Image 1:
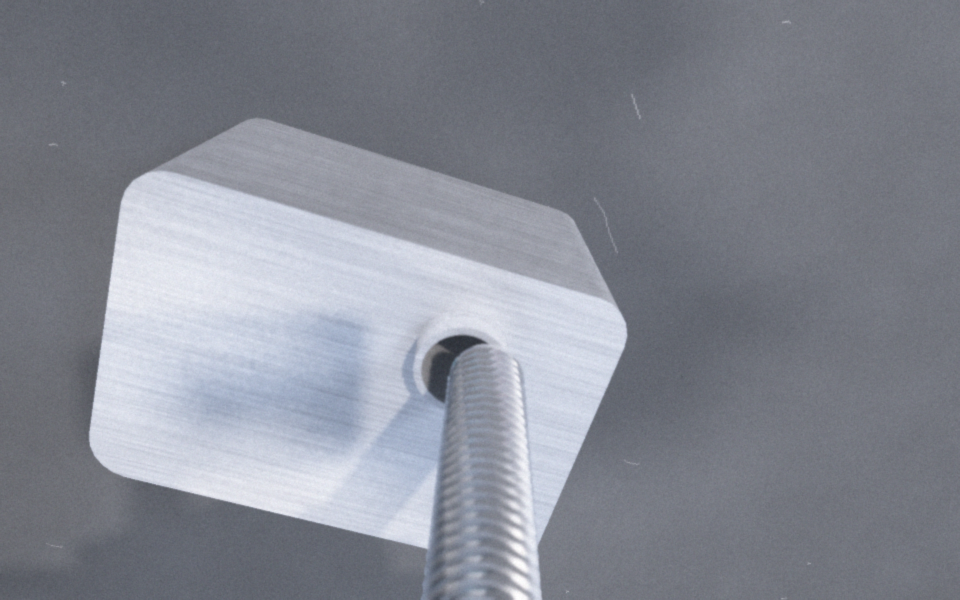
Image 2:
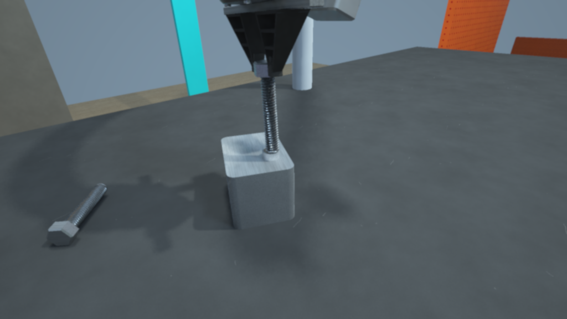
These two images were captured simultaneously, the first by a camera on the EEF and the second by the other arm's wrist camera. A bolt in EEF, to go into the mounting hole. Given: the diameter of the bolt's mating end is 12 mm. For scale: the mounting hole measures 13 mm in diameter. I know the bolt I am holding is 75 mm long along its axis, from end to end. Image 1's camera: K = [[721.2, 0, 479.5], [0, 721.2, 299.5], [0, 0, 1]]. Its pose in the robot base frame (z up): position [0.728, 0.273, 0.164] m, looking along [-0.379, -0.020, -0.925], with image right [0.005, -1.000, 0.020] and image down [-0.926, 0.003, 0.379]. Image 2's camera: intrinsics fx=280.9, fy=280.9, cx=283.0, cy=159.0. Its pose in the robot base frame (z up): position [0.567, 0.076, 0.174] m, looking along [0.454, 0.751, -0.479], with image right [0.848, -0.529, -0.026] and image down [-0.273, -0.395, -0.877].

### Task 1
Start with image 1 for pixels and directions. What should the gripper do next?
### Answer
Swing the bolt's tail end 2° to the right, pivoting on its tip. Shift the bolt 3.9 mm to the left. Then guide it straight in.
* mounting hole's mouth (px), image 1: (461, 371)
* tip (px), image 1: (486, 376)
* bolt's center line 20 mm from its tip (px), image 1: (484, 448)
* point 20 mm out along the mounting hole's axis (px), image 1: (461, 441)
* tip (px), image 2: (272, 150)
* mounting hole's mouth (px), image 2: (270, 150)
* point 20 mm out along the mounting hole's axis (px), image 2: (269, 129)
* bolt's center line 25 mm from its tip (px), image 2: (270, 123)
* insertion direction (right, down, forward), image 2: [0.03, 0.88, 0.48]
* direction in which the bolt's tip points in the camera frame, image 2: [0.04, 0.89, 0.45]
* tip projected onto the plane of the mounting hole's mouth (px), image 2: (272, 151)
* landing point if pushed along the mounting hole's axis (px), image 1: (486, 371)
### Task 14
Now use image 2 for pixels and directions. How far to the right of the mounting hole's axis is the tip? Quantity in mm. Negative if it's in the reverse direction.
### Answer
+1.8
